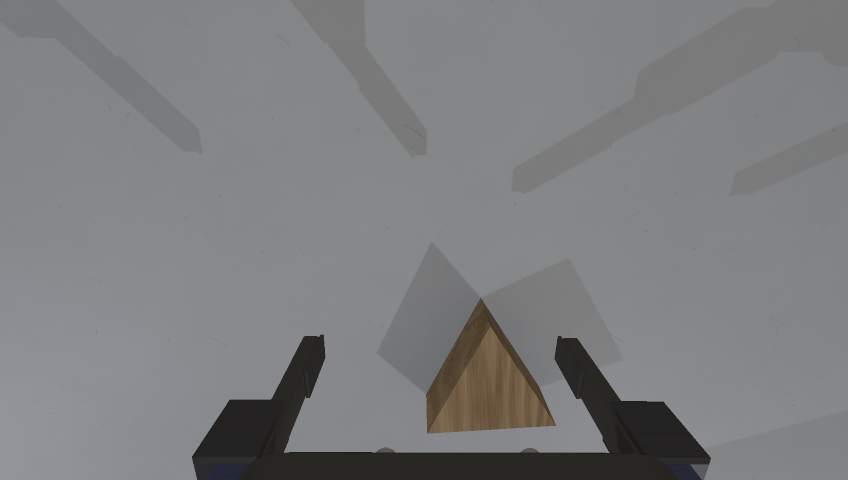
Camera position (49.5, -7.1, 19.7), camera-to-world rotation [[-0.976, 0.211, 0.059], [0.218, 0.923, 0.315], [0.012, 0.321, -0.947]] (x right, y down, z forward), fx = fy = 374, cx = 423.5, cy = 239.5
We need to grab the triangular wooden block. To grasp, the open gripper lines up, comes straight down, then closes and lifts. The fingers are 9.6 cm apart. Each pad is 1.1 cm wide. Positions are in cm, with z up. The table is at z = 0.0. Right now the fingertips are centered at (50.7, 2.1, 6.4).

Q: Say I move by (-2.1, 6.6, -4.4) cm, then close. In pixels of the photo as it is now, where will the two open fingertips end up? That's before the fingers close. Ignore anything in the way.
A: (412, 389) and (577, 389)

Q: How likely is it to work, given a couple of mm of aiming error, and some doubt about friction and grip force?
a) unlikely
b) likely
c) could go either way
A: c

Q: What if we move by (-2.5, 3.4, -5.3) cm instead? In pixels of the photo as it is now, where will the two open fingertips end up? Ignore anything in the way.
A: (407, 333) and (574, 334)

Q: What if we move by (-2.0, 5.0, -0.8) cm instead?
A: (401, 416) and (603, 417)

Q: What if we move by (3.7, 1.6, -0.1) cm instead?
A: (254, 391) and (474, 392)

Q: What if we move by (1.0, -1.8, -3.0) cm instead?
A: (308, 280) and (509, 282)

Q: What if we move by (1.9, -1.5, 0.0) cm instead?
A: (267, 324) and (504, 326)

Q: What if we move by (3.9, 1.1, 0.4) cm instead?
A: (239, 391) and (468, 392)

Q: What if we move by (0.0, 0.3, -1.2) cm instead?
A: (333, 335) and (547, 337)
